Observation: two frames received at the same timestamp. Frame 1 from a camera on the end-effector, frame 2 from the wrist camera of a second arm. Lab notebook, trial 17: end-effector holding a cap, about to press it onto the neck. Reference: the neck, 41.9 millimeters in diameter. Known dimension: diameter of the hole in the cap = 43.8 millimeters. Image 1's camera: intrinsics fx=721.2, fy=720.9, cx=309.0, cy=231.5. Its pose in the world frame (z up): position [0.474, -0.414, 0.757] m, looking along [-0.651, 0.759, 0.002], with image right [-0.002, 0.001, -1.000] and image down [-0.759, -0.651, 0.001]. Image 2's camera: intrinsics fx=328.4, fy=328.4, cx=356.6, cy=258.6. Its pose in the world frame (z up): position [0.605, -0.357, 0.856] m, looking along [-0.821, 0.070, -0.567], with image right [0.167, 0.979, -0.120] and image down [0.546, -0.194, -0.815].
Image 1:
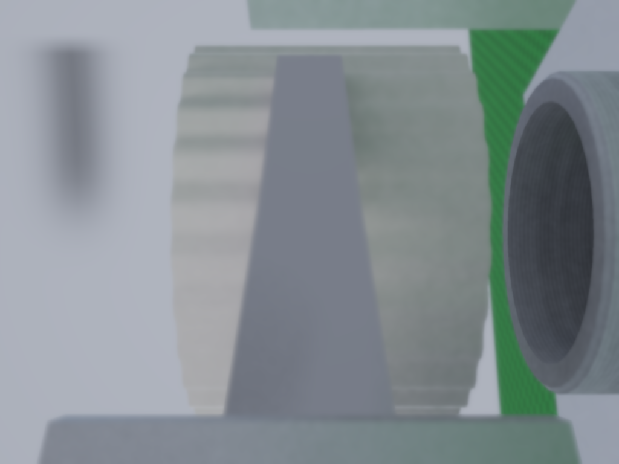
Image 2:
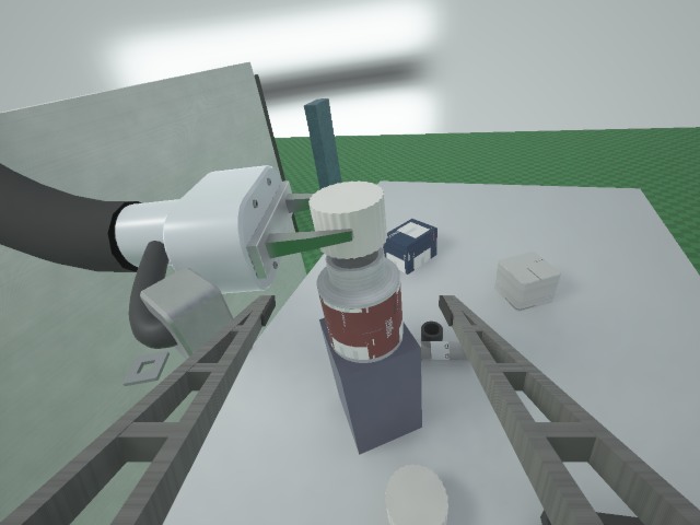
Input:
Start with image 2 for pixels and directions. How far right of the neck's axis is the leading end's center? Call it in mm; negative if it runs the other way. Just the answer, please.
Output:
0.3
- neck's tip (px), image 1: (543, 232)
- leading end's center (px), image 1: (446, 230)
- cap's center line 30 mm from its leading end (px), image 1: (219, 230)
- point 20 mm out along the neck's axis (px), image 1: (391, 232)
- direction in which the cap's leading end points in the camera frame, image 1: [1.00, 0.00, 0.00]
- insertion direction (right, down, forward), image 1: [1.00, 0.00, 0.00]
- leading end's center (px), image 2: (352, 238)
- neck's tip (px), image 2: (354, 254)
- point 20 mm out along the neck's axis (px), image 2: (350, 229)
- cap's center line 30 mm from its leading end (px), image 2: (346, 198)
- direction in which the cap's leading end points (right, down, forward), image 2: [0.12, 0.81, 0.57]
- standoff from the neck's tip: 12.8 mm
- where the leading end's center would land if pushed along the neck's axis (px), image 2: (354, 254)
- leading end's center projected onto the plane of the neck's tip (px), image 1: (542, 230)
